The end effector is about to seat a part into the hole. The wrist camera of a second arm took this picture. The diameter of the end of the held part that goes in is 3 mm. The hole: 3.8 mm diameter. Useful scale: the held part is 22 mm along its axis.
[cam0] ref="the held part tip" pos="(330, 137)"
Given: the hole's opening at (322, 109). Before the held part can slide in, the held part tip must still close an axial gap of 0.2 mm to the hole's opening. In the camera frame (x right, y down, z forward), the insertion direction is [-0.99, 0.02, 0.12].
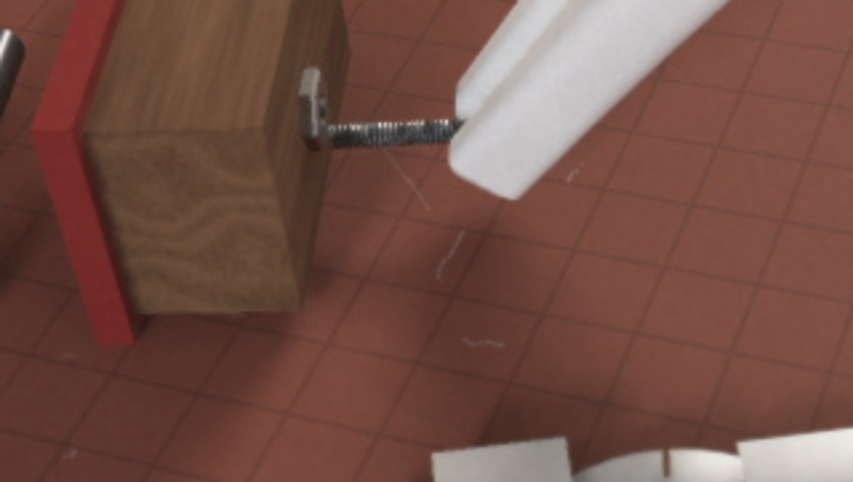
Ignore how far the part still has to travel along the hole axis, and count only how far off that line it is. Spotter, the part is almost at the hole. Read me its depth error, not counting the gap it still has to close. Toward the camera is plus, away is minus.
-3.4 mm

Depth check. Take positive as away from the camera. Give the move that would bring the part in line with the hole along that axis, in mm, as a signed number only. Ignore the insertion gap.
-3.4

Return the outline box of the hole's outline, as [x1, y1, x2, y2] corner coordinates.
[319, 93, 325, 126]

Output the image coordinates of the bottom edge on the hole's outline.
(322, 126)

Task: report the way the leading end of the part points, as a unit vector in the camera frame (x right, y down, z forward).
[-0.98, 0.04, 0.18]

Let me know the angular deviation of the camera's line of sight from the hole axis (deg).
79

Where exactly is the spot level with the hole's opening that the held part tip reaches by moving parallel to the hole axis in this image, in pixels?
(328, 137)

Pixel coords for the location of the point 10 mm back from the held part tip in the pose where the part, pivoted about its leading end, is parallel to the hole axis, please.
(415, 135)
